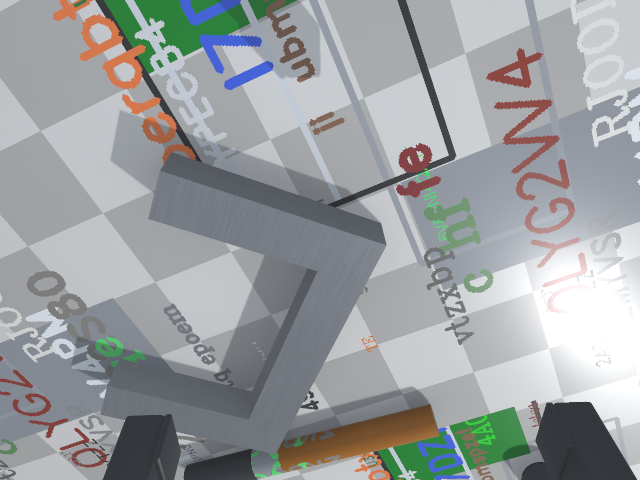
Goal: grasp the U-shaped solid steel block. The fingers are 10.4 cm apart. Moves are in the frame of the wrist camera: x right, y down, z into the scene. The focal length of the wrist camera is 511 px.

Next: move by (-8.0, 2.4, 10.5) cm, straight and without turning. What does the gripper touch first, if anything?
The U-shaped solid steel block

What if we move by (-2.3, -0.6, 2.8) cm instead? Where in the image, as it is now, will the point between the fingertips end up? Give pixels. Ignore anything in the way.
(284, 380)

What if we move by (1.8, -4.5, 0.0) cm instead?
(420, 270)

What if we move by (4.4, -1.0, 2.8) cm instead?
(480, 366)

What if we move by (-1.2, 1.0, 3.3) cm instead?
(317, 421)

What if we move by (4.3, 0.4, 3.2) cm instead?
(476, 406)

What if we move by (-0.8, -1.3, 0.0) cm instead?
(329, 382)
